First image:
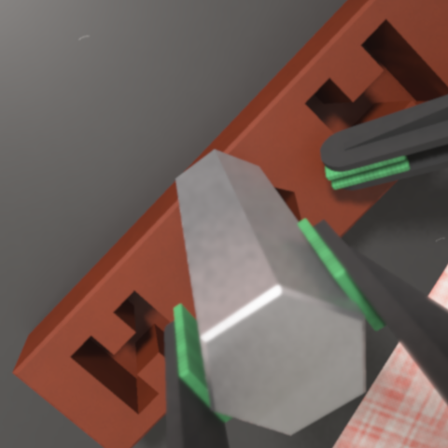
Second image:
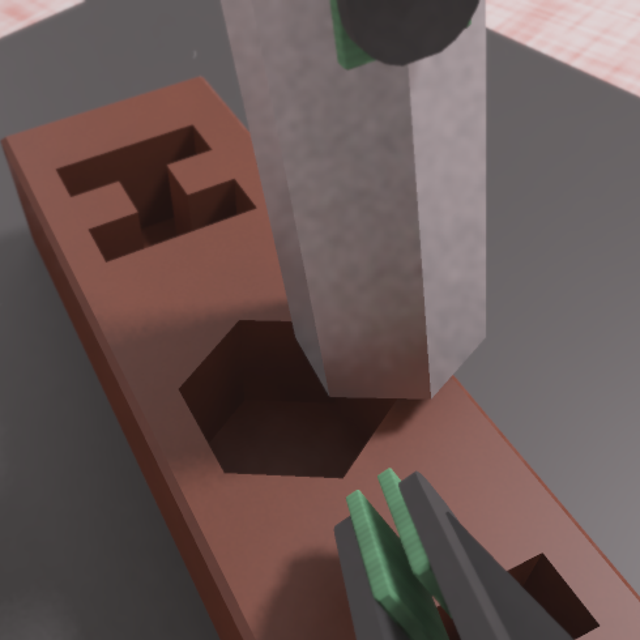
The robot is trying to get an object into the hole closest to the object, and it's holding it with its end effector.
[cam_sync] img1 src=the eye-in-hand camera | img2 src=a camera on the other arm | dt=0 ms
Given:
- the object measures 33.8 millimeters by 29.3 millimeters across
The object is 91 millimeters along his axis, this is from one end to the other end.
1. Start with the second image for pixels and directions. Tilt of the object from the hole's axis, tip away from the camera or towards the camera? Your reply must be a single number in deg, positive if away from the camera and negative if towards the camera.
-6
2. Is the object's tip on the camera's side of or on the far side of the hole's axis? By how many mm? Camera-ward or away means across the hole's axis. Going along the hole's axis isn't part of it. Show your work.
The second image: tip at (387, 340), hole at (287, 392)
The first image: tip at (219, 194), hole at (256, 230)
Let g be the gap along the axis, d the offset away from the second image's camera, and s the offset to the right in the second image
s ≈ 17.1 mm
In the second image it looks 9.6 mm out along the axis: 0.59 g + 0.8 d - 0.08 s = 9.6
In the first image it looks -18.1 mm out along the axis: 0.35 g - 0.57 d - 0.75 s = -18.1
Solving: g = 3.3 mm, d = 11.3 mm
Answer: far side, 11.3 mm
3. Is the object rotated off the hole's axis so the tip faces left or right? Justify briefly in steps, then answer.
Tip at (387, 340)
30 mm back along its center line: (371, 203)
If it were straight, that would be at (407, 214)
The difference has a component of 35.9 px left
At about 6.6 px/mm, that's 35.9 / 6.6 = 5.4 mm
Its back end leans asin(5.4 / 30) = 10° that way, so its tip points right
Answer: right
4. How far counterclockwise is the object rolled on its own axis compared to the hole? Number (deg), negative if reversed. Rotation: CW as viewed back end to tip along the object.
-7
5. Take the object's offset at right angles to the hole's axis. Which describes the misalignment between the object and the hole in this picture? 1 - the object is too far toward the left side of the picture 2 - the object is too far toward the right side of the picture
2
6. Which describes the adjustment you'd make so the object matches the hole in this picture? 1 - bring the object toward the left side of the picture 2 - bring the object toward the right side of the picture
1
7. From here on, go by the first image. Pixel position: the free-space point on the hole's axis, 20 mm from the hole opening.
(273, 244)
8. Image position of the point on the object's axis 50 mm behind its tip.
(245, 261)
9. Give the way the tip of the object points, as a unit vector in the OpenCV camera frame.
[0.00, -0.33, 0.94]
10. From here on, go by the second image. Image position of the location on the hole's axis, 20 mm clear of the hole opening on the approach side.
(287, 318)
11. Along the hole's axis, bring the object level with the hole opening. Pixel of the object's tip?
(385, 351)
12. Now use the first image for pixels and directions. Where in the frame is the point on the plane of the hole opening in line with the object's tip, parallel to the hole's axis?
(217, 192)
